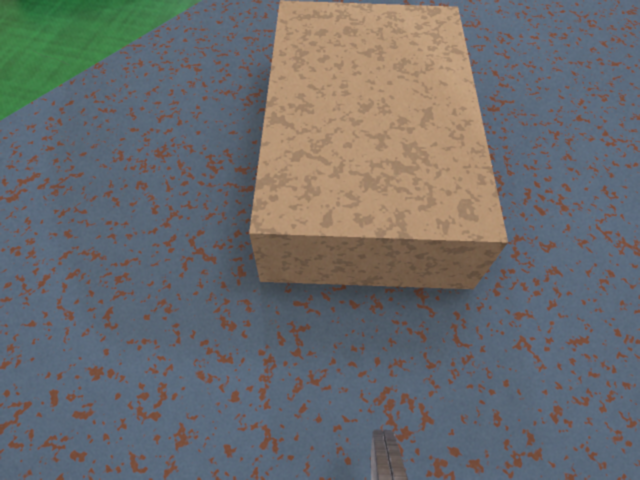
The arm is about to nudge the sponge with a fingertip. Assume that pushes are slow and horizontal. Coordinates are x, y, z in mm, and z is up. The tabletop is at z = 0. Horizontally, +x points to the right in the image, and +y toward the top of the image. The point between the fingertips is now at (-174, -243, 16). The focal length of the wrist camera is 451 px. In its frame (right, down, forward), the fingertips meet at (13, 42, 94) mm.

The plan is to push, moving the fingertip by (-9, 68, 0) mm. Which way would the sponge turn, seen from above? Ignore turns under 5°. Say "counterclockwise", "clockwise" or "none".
clockwise
